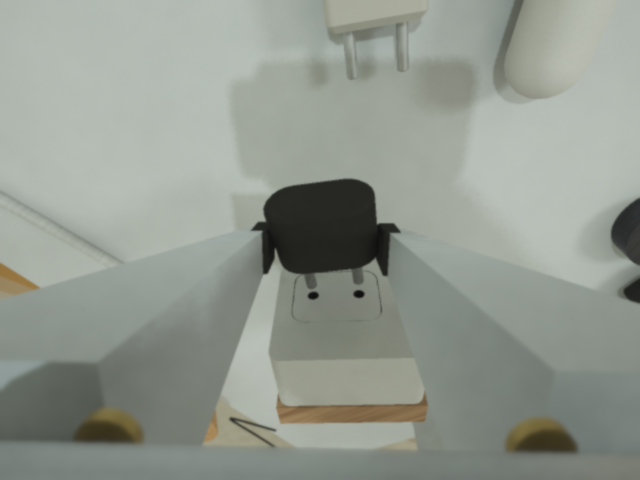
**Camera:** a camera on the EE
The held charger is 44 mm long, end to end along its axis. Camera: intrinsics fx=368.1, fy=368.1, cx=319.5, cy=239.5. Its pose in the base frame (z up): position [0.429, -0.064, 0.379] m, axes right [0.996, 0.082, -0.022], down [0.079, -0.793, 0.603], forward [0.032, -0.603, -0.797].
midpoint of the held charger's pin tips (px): [335, 283]
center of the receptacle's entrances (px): [336, 294]
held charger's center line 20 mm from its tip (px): [328, 249]
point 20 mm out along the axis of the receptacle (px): [333, 257]
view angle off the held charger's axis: 40°
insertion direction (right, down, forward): [0.07, 0.80, 0.60]
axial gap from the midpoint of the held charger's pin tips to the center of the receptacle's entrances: 6.4 mm
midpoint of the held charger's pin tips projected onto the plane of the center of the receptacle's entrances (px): [335, 294]

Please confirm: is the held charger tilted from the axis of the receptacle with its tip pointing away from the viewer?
yes

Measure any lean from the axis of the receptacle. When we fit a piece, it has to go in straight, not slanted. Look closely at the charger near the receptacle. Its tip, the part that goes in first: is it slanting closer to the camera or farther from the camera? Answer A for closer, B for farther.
B

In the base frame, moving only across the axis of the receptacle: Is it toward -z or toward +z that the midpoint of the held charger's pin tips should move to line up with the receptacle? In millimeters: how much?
0.0 mm

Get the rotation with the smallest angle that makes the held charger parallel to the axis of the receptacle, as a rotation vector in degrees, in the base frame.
[-6, -1, -5]

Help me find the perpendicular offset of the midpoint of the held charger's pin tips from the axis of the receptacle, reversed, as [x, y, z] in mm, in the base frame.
[0.0, 0.0, 0.0]

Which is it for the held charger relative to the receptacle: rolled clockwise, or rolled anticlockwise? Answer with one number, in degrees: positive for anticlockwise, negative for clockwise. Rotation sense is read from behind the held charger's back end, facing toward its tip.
0

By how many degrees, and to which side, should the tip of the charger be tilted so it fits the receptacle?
5° to the left
